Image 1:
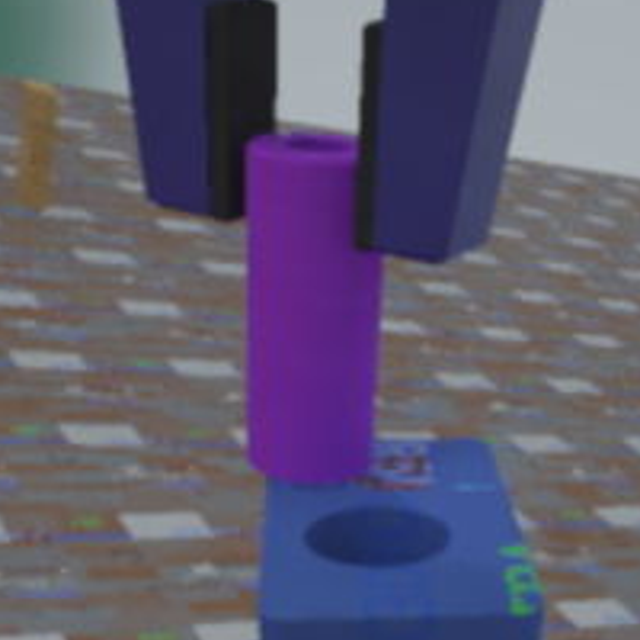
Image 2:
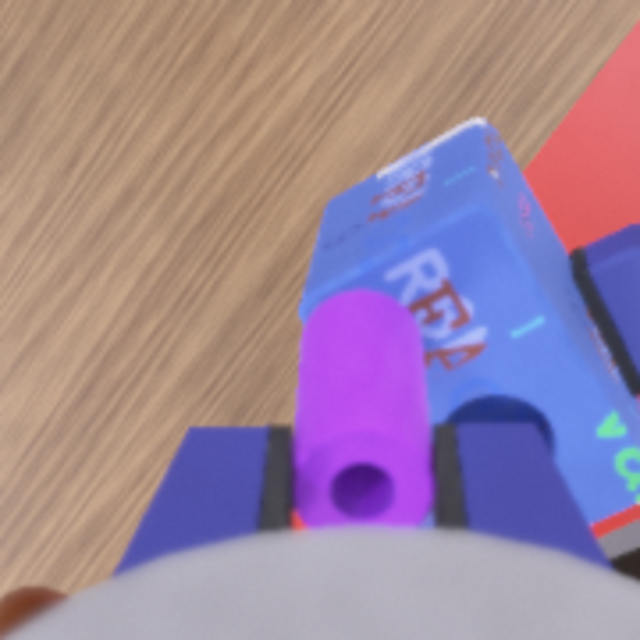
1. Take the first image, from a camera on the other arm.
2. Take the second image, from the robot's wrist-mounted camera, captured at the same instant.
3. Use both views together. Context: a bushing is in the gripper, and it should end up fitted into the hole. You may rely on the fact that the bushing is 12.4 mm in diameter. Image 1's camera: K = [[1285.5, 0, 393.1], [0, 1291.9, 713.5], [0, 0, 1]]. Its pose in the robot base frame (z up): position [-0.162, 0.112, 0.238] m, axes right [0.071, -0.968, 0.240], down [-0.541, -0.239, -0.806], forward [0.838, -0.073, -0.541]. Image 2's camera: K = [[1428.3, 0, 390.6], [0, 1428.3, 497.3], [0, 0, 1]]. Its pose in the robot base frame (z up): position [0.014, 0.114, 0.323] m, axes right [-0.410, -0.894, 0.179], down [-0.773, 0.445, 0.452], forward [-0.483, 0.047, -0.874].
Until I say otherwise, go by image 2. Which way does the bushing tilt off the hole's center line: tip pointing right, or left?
Left

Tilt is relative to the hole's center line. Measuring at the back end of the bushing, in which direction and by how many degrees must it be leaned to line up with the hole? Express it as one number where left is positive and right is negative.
+4.3°

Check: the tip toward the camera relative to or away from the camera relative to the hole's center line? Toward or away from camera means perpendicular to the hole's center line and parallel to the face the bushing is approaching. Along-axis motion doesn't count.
Toward

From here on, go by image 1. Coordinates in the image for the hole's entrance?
x=377, y=535

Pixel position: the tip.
x=309, y=457

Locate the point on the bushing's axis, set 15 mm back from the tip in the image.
x=314, y=303

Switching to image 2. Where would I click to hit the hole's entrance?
x=496, y=448

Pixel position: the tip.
x=361, y=346

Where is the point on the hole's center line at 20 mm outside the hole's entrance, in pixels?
x=498, y=553

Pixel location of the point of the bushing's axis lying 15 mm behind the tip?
x=362, y=416

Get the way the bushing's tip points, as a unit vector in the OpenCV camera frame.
[-0.02, -0.53, 0.85]

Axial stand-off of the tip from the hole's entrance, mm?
1 mm

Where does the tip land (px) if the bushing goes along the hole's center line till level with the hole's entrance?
x=362, y=343

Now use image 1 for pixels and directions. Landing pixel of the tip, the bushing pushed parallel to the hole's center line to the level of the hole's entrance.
x=309, y=463
